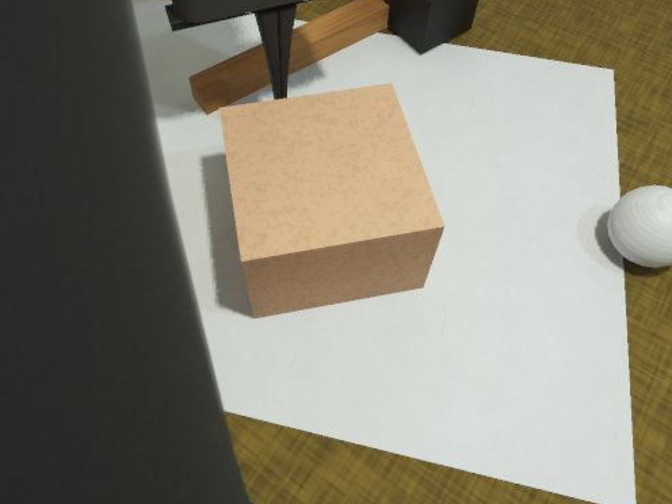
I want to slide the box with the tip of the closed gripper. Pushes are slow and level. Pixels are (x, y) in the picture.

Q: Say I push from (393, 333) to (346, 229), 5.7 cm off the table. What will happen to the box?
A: It slides along with almost no turn.
